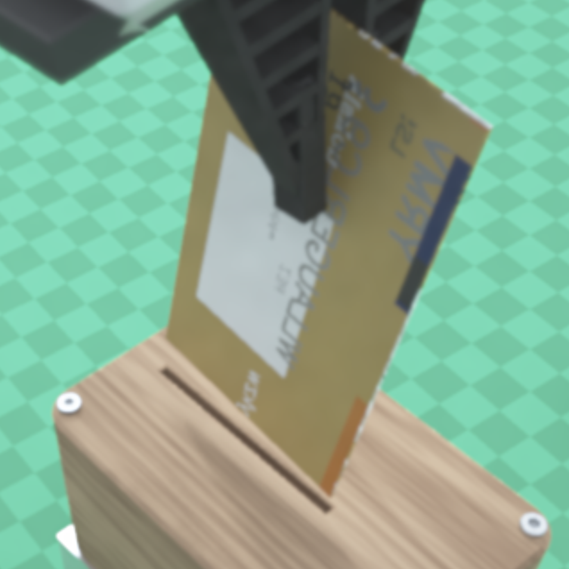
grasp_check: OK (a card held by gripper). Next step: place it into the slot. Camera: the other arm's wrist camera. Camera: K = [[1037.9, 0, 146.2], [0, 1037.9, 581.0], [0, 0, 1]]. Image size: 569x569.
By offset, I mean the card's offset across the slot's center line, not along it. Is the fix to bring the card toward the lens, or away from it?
Away from the lens, 2 mm.
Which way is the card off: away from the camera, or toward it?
toward
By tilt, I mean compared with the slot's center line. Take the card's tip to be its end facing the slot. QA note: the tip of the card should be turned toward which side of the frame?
Right
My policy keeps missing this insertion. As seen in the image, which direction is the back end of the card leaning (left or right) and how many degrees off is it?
Right, 9 degrees
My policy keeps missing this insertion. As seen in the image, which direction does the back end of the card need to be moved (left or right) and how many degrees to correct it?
Left, 9 degrees
